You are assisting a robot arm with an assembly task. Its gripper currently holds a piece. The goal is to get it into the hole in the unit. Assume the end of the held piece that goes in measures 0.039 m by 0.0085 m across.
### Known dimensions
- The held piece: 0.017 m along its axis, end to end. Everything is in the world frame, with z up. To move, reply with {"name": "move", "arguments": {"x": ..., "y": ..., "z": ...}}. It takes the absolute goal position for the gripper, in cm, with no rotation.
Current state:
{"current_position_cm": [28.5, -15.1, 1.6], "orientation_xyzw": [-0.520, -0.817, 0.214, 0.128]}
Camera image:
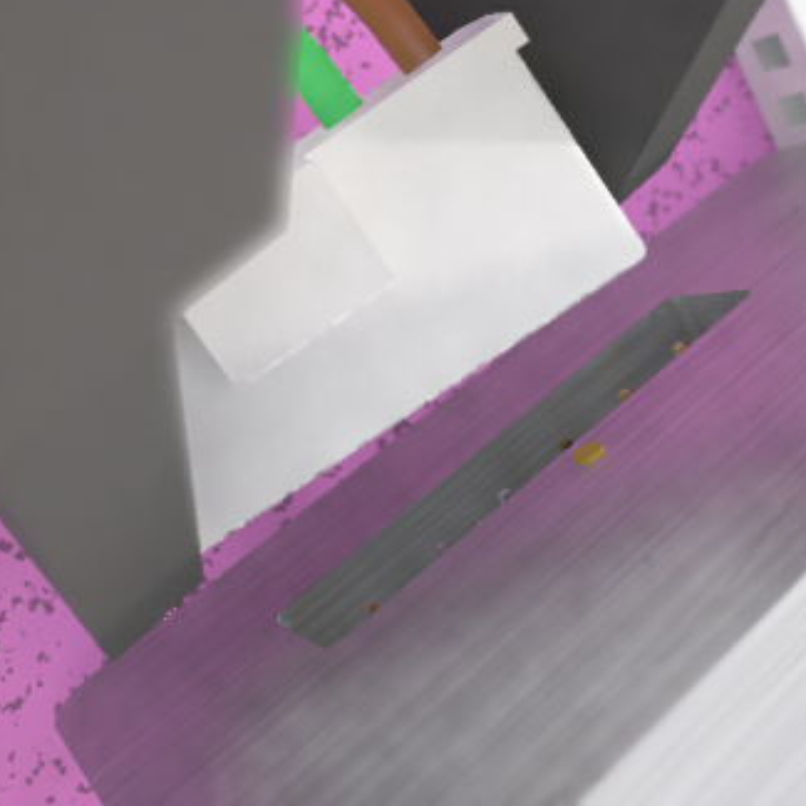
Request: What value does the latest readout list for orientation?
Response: [-0.520, -0.817, 0.214, 0.128]
